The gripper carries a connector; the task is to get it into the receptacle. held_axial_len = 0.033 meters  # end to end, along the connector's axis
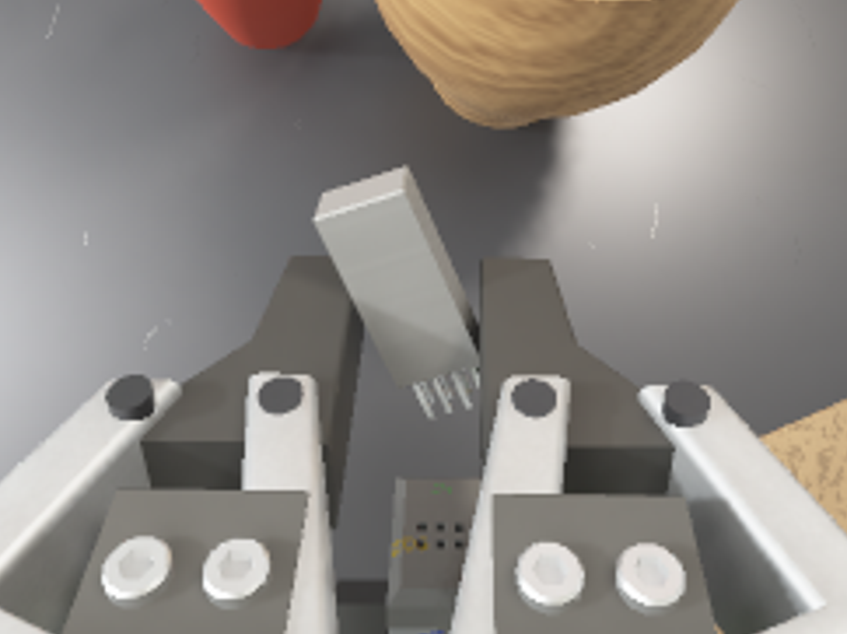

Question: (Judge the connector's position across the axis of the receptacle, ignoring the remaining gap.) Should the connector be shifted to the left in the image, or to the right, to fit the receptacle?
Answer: It should be shifted to the left.

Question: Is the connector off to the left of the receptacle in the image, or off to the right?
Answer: It's off to the right.

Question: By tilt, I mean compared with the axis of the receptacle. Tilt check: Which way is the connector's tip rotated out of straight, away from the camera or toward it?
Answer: The tip is rotated 5° toward the camera.

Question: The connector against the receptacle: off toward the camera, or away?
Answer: away

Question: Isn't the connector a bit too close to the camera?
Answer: No

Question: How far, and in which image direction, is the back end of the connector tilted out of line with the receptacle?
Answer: 21° to the left

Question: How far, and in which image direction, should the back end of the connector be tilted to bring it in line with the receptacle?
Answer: 21° to the right
